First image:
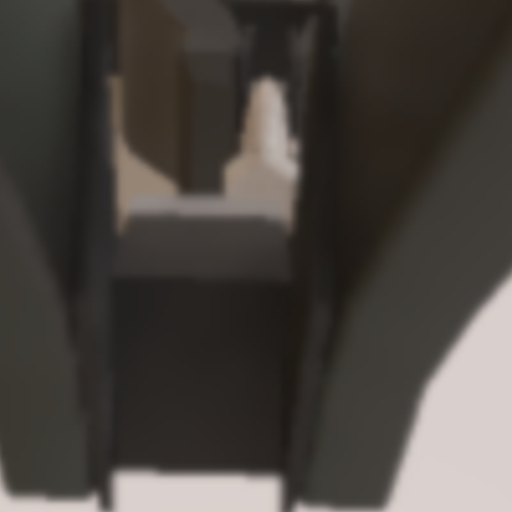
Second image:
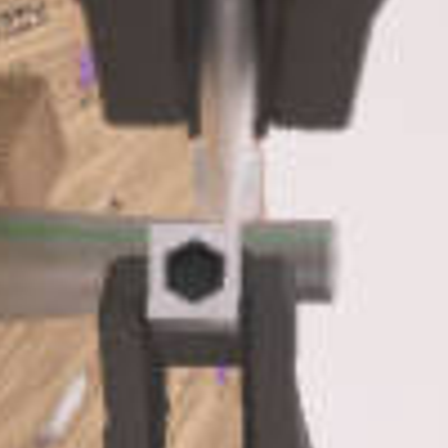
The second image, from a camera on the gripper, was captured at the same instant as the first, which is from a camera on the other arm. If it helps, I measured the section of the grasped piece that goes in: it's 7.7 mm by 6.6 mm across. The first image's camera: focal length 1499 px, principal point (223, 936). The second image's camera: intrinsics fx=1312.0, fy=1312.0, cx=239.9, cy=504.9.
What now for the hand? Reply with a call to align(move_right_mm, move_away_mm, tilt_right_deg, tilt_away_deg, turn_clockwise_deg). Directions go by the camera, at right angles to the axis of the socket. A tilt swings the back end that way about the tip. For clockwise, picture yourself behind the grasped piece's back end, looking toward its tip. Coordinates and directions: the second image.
align(-4.4, 1.1, -1, 0, 0)
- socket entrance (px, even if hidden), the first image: (206, 285)
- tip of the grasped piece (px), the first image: (260, 205)
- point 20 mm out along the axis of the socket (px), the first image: (210, 226)
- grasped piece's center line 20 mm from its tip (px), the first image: (263, 163)
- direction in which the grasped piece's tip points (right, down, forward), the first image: [-0.03, 0.60, -0.80]
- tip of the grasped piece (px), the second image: (226, 198)
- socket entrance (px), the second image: (194, 271)
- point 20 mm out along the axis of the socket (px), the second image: (186, 212)
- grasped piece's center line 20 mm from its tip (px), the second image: (227, 115)
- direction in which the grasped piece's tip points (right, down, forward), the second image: [-0.02, 0.14, 0.99]
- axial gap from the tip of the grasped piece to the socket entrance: 26.0 mm
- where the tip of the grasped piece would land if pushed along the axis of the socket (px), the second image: (229, 276)
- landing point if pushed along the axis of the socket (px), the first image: (264, 277)
